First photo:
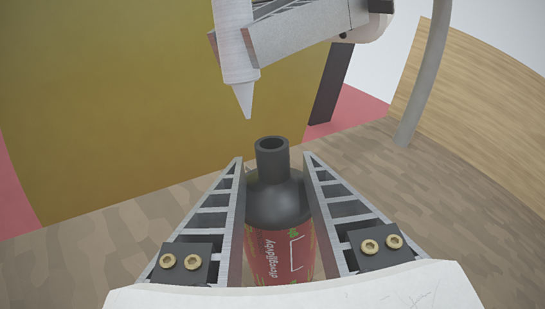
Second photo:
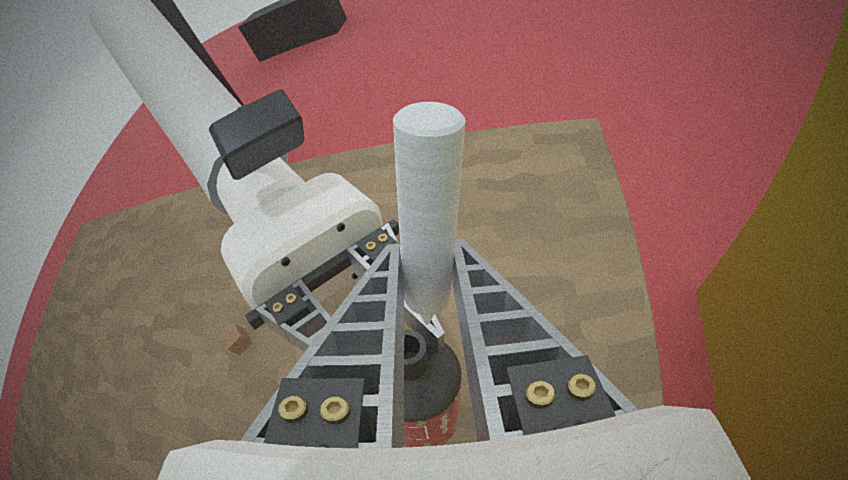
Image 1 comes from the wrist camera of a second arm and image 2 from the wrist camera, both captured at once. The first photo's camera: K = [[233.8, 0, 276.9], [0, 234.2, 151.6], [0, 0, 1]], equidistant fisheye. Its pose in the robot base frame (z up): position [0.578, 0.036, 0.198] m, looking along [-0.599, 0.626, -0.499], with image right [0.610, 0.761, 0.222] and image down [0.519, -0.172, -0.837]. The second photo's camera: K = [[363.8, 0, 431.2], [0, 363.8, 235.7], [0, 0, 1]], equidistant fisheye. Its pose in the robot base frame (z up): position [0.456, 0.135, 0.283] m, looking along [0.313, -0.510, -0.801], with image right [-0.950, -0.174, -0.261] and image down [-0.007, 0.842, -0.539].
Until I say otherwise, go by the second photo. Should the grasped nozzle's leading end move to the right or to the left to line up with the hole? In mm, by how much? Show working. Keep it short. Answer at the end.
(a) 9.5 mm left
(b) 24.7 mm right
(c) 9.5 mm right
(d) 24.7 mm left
Tip at (426, 322), hole at (406, 346)
Gap along the axis ≈ 12.0 mm
Pushed straight in, it lands at (428, 337)
Its miss has a component of 23.2 px to the right
Scale that way ≈ 2.45 px/mm
Offset = 23.2 / 2.45 = 9.5 mm
=> a

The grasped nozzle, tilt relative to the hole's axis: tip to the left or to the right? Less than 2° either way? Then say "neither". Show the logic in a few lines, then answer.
Tip at (426, 322)
50 mm back along its center line: (427, 230)
If it were straight, that would be at (418, 230)
The difference has a component of 9.5 px to the right
At about 3.59 px/mm, that's 9.5 / 3.59 = 2.6 mm
Its tail end leans asin(2.6 / 50) = 3° that way, so its tip points to the left
=> left

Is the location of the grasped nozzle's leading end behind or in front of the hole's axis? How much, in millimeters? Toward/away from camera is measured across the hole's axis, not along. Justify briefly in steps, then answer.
The second photo: tip at (426, 322), hole at (406, 346)
The first photo: tip at (248, 118), hole at (271, 143)
Let g be the gap along the axis, d the offset away from the second photo's camera, and s the offset to the right in the second photo
s ≈ 9.5 mm
In the second photo it looks 7.5 mm out along the axis: 0.46 g + 0.89 d - 0.06 s = 7.5
In the first photo it looks 12.0 mm out along the axis: 0.88 g - 0.39 d + 0.26 s = 12.0
Solving: g = 12.1 mm, d = 2.8 mm
=> 2.8 mm behind

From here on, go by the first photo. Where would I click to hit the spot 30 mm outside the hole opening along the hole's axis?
(266, 78)

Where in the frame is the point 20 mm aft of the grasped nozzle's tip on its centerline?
(241, 74)

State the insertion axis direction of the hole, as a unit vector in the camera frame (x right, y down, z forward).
[0.06, 0.86, 0.50]

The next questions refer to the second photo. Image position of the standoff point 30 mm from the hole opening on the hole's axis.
(398, 306)

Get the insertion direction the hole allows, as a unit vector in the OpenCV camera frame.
[0.04, 0.70, 0.72]

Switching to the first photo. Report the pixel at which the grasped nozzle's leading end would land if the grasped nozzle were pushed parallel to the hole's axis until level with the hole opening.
(251, 142)

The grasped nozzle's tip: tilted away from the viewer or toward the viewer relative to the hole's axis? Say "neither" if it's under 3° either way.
neither

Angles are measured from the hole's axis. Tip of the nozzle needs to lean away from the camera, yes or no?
Yes

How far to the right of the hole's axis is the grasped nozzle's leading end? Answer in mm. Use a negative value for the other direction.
-9.3

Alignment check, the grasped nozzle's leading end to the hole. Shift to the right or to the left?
right
